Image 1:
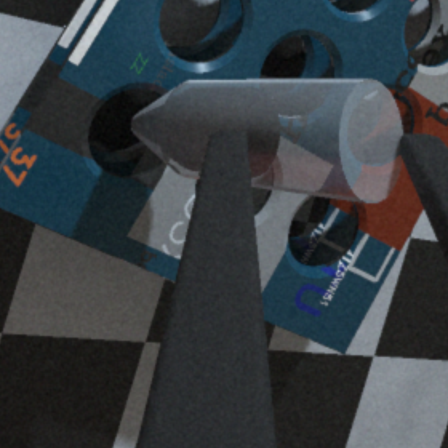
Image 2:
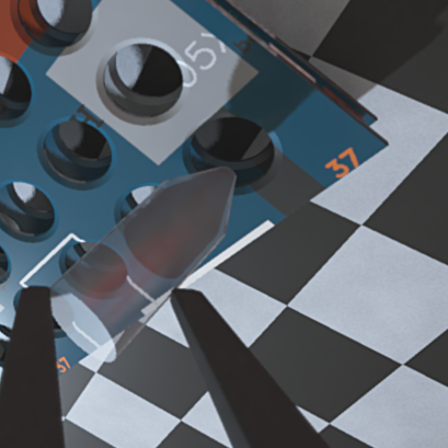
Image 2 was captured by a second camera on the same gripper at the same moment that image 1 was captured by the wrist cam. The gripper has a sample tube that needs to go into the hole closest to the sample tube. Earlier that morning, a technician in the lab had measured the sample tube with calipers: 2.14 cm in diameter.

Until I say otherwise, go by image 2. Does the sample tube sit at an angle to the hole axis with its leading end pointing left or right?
right
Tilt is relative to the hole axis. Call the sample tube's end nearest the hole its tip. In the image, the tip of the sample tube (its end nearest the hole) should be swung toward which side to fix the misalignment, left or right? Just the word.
left
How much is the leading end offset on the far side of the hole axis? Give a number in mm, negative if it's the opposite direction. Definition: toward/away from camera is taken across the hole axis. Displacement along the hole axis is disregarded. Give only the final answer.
4
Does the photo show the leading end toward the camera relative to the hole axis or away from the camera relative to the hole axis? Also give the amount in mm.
away, 4 mm
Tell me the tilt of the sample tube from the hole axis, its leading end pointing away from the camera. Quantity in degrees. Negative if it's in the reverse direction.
-11.5
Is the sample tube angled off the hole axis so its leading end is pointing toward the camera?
yes
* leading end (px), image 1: (139, 124)
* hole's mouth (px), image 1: (135, 135)
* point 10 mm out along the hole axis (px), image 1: (146, 151)
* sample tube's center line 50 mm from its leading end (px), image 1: (304, 135)
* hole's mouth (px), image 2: (230, 155)
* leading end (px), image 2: (227, 174)
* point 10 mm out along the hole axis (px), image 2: (229, 172)
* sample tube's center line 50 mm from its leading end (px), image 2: (120, 282)
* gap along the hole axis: 4 mm
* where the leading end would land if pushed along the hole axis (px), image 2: (227, 167)
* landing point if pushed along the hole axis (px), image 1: (135, 119)
